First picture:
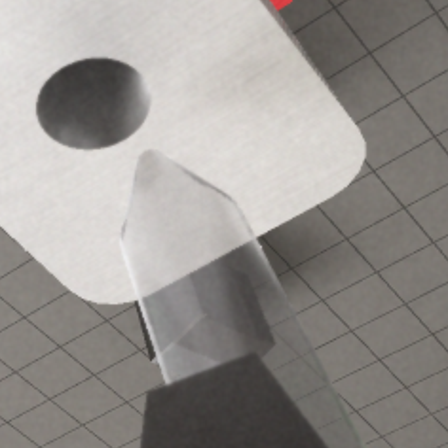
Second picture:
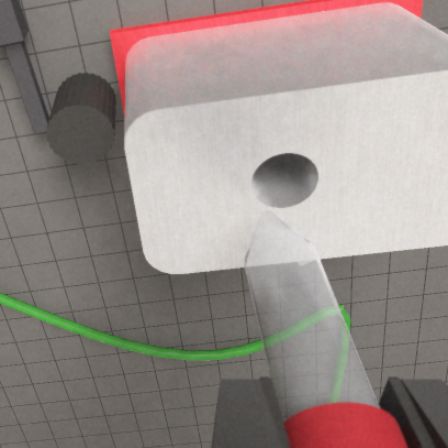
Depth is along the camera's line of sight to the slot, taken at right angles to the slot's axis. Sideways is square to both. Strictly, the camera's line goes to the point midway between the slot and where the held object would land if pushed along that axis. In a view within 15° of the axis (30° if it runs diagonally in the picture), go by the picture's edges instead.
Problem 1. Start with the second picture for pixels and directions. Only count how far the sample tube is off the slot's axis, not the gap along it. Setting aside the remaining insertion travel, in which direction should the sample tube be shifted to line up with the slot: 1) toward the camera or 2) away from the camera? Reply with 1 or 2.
1
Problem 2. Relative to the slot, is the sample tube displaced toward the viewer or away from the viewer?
Away from the viewer
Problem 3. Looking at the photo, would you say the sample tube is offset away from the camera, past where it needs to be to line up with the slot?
Yes
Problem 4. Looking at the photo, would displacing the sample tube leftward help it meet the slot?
No
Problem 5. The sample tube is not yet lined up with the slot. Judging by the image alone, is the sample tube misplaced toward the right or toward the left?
Toward the left
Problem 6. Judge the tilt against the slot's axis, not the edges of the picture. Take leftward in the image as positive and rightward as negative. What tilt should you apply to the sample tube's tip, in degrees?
2°
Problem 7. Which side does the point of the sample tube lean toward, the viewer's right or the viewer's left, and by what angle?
The viewer's right, 2°
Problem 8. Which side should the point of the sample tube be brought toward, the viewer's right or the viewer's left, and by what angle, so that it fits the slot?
The viewer's left, 2°
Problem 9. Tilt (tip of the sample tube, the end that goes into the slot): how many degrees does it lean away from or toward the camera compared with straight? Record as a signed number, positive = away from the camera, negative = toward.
-2°
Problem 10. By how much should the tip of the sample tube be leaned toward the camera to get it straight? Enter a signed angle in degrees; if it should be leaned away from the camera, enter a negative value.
-2°
